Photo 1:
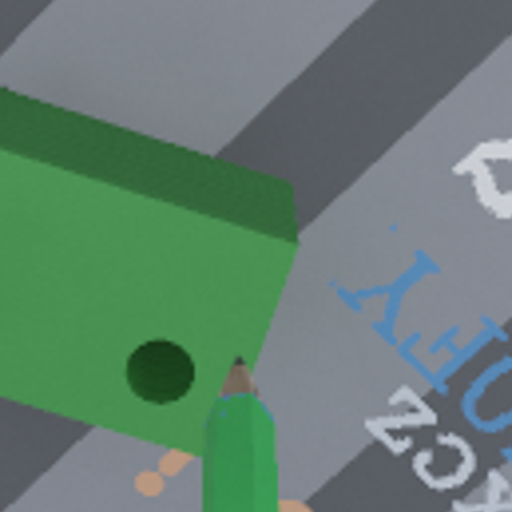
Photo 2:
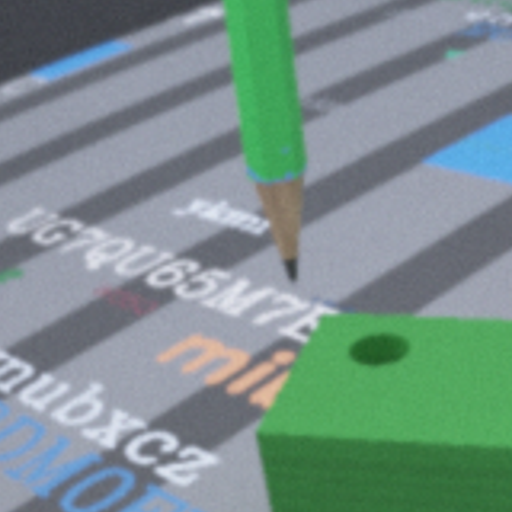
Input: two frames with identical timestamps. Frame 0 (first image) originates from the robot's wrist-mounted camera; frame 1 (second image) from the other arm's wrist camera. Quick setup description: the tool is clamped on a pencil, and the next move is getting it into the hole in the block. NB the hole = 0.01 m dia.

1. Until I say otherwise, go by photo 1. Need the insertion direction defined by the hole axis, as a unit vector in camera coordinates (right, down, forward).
[0.00, -0.30, 0.95]

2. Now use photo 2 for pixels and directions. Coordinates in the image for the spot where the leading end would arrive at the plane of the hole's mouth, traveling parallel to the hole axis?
(310, 390)

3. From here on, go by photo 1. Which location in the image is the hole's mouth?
(160, 372)

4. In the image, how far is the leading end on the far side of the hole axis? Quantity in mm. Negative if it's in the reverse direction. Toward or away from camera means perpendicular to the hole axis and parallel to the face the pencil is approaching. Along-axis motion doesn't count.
-10

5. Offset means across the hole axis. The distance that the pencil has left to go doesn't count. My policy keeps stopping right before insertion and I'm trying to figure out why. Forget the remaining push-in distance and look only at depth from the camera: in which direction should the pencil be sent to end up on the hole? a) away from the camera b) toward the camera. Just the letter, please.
a

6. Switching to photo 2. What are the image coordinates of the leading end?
(293, 282)

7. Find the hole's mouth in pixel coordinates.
(379, 349)

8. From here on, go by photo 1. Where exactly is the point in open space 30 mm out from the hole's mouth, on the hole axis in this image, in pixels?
(148, 463)

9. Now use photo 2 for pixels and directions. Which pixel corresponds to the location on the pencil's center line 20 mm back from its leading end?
(274, 150)

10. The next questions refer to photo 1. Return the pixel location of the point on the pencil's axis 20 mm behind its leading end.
(239, 435)

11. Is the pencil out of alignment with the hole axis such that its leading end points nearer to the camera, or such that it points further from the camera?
nearer

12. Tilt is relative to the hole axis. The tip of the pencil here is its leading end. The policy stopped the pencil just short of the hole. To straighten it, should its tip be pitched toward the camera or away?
Its tip should be pitched away from the camera.

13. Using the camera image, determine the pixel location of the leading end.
(238, 358)

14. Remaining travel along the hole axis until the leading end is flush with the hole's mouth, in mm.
19 mm

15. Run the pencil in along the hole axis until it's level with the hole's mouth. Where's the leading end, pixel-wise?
(239, 309)

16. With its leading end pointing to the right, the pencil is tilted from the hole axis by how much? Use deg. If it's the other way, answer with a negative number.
-1

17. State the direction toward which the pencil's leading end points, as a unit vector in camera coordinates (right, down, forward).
[-0.01, -0.39, 0.92]
